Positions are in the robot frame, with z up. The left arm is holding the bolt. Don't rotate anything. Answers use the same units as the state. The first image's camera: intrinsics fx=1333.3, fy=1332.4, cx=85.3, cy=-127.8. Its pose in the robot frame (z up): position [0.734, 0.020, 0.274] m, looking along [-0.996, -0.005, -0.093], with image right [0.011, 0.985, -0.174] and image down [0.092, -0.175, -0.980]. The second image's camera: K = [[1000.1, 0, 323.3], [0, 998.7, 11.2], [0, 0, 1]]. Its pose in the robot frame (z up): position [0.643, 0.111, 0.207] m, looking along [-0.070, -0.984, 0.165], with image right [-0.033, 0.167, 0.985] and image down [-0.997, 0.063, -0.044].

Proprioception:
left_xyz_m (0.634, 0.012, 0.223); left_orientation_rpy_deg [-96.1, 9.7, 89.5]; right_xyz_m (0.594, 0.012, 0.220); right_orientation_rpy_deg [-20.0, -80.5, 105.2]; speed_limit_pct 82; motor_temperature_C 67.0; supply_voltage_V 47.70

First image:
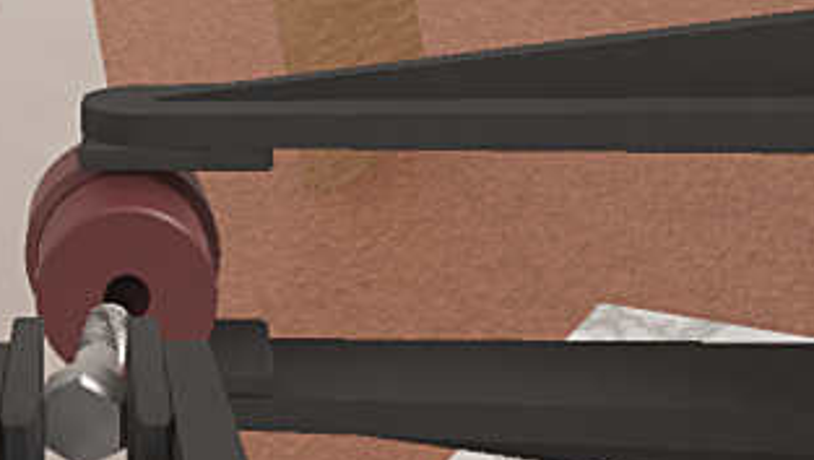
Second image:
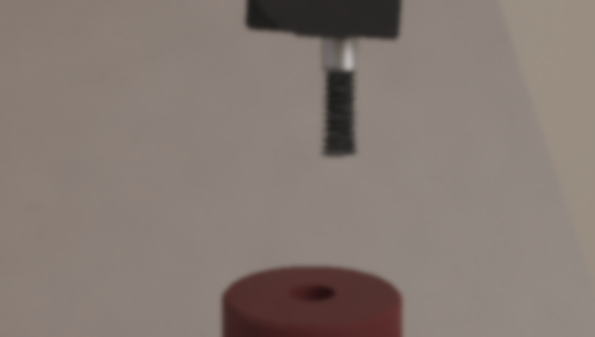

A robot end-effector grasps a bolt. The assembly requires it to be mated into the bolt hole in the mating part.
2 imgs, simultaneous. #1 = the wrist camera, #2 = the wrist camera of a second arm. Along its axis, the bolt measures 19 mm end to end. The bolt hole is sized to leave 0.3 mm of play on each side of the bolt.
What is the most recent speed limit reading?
82%

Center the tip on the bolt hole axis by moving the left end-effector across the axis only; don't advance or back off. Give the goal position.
(0.634, 0.013, 0.220)
